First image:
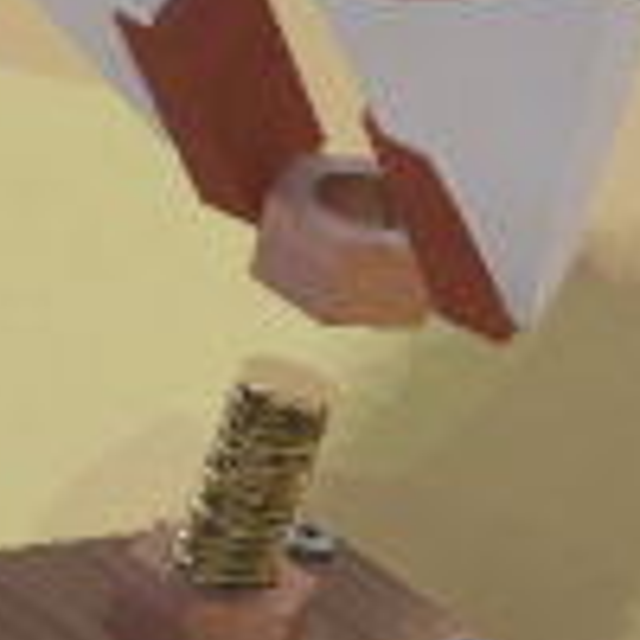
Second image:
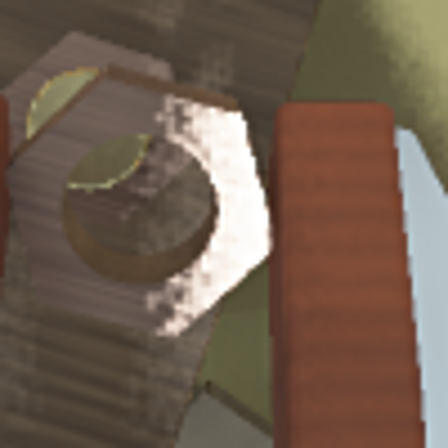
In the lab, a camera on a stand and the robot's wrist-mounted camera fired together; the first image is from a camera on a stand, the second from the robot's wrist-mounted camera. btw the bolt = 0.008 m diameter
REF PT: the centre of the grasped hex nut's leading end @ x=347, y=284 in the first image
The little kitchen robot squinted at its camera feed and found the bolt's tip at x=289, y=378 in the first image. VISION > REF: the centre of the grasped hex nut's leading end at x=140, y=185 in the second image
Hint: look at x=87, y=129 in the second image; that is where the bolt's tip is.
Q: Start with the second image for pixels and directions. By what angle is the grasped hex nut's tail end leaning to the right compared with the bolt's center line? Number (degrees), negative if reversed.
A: -0.7
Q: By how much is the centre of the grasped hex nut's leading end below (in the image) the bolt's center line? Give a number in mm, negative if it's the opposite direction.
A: +3
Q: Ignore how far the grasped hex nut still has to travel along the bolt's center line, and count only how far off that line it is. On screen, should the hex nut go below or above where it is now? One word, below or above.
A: above
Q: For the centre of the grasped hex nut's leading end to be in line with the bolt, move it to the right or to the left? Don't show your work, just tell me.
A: left
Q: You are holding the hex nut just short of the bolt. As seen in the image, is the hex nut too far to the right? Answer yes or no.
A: Yes
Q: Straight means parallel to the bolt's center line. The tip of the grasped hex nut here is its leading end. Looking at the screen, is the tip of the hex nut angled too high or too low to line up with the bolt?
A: Too high
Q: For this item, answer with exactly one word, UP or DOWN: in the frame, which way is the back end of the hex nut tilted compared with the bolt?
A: DOWN
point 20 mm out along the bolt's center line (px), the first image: x=375, y=125
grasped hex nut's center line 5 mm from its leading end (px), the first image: x=363, y=222
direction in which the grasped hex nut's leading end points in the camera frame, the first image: [-0.27, 0.91, 0.31]
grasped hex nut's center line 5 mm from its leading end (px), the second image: x=139, y=203
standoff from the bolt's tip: 10 mm
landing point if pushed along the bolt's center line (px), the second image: x=139, y=181
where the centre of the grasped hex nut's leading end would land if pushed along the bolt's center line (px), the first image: x=305, y=405
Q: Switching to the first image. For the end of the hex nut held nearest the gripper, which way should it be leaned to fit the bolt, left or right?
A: right
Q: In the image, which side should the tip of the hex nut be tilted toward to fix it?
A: Left
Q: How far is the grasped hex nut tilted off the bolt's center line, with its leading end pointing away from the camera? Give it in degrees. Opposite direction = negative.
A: +8.5
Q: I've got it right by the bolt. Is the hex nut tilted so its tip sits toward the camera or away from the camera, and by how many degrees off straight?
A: Tip away from the camera, 8.5°
